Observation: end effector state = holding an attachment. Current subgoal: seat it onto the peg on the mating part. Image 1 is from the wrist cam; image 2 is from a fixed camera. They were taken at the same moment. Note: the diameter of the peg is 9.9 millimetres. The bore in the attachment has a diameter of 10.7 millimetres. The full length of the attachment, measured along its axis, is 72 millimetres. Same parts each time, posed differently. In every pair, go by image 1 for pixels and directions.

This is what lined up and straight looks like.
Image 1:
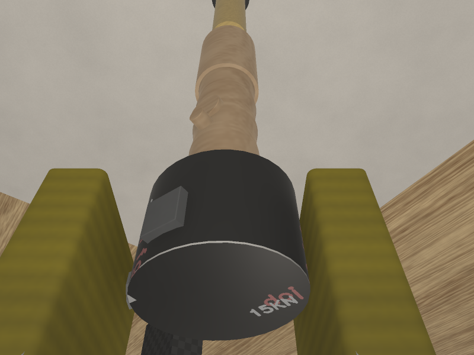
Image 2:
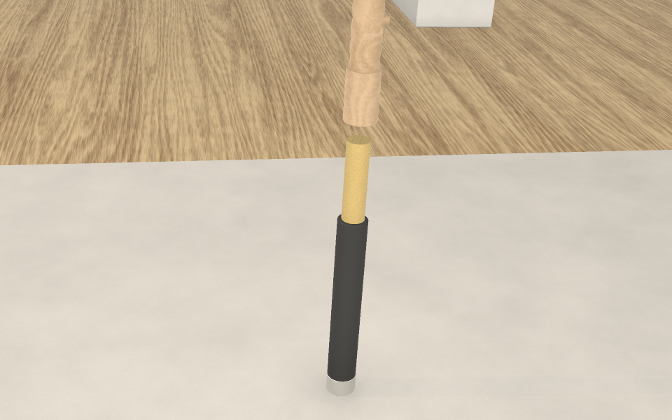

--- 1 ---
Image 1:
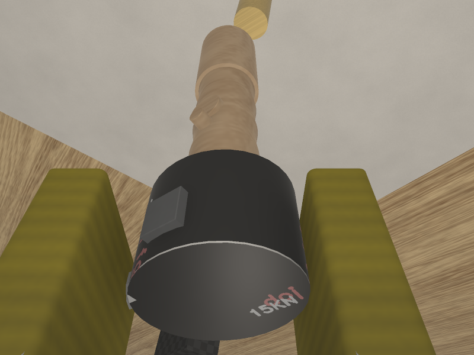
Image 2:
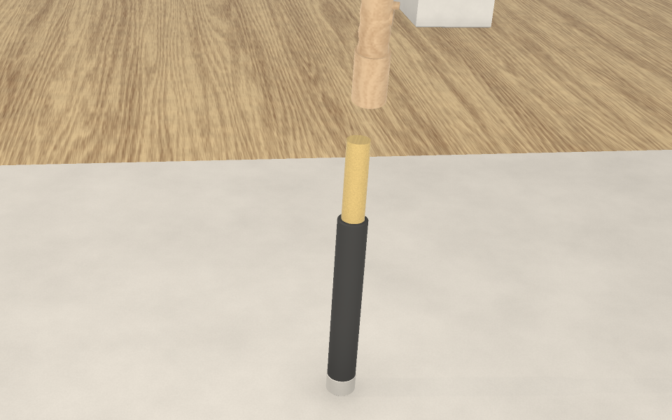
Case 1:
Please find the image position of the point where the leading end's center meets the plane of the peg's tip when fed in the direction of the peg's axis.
[236, 22]

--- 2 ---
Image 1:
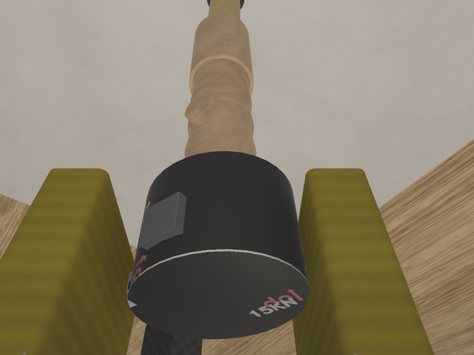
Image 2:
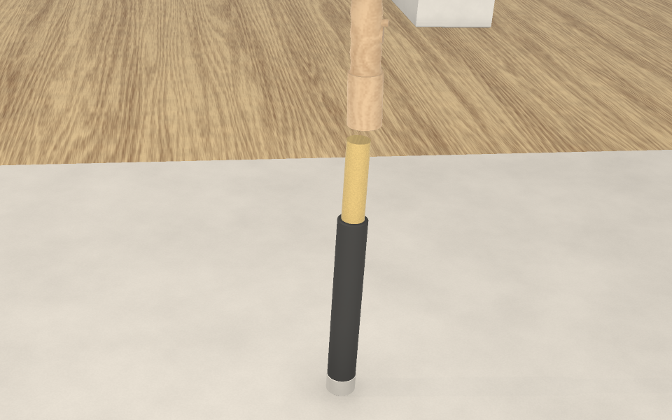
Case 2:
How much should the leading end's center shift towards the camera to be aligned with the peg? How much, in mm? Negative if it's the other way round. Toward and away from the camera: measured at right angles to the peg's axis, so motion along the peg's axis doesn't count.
-2.5
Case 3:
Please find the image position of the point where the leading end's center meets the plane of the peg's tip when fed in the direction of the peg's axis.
[222, 29]
